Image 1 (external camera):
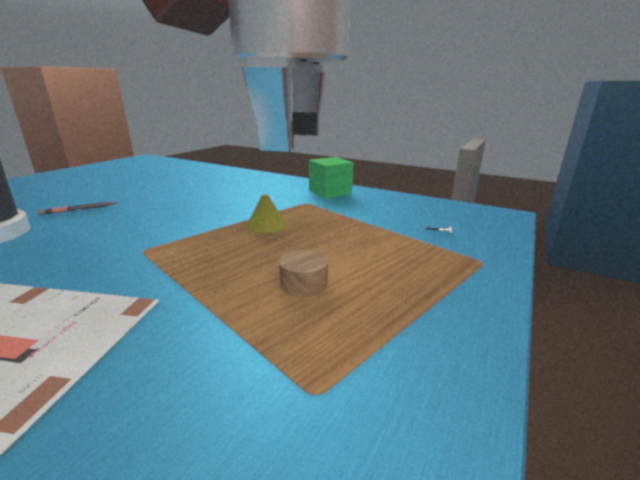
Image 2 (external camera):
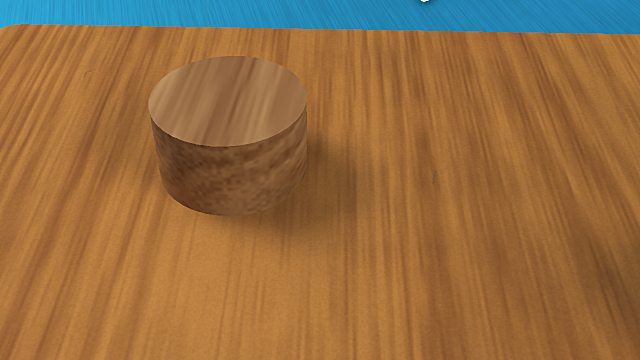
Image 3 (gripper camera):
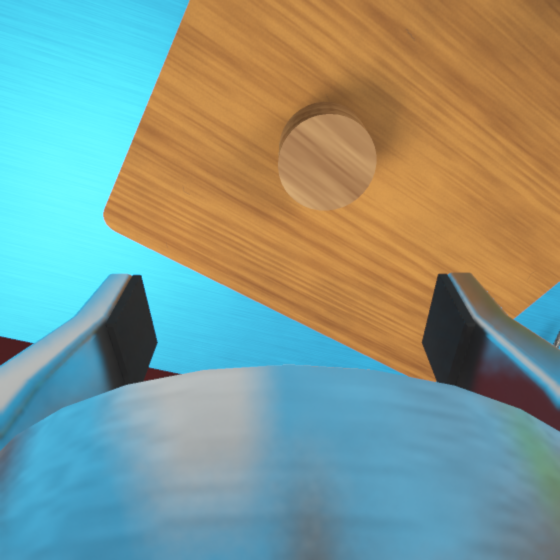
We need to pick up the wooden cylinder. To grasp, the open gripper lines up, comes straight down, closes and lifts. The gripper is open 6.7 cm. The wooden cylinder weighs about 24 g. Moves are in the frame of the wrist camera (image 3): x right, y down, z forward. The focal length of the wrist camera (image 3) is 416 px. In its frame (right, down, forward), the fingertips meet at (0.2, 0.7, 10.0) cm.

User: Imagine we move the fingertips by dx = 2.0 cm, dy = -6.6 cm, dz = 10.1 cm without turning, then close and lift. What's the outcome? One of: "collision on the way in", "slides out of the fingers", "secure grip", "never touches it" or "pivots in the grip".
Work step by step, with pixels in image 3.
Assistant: Open fingertips: (256, 158) and (395, 156)
Their height above the table: 1.3 cm
Way in: clear.
The fingers overlap it by 1.2 cm from their tips.
Width at the pads: 4.4 cm
Once gripped, the pads press on it head-on.
Weight: about 24 g
Center of mass: (324, 156), 0.0 cm horizontally from the middle of where it's gripped
The pads can hold that.
Answer: secure grip
